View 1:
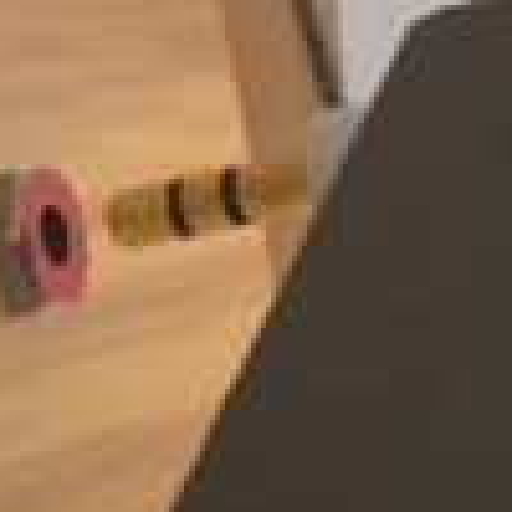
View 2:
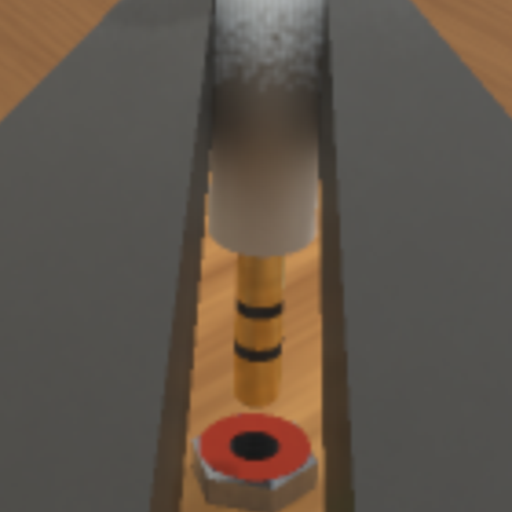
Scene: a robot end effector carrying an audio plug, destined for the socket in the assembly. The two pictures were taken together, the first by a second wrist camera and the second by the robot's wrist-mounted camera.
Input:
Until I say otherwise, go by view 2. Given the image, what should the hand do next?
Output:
It's lined up and straight, so guide it straight in.
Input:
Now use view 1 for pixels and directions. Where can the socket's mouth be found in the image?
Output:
[54, 235]
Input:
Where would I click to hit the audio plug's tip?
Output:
[115, 221]
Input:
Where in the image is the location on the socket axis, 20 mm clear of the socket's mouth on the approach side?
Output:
[362, 172]
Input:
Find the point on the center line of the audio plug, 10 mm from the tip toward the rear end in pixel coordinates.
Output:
[268, 190]
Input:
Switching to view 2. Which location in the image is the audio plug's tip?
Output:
[256, 398]
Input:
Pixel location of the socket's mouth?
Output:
[254, 446]
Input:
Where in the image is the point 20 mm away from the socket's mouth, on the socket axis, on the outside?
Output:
[263, 206]
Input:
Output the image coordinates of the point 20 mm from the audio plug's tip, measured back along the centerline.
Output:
[264, 154]
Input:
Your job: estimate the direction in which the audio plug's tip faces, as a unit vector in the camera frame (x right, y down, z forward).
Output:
[-0.03, 0.95, 0.32]
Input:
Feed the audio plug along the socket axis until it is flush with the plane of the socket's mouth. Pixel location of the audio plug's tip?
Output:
[254, 445]
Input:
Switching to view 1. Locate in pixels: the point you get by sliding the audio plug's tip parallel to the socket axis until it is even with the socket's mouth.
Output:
[54, 234]
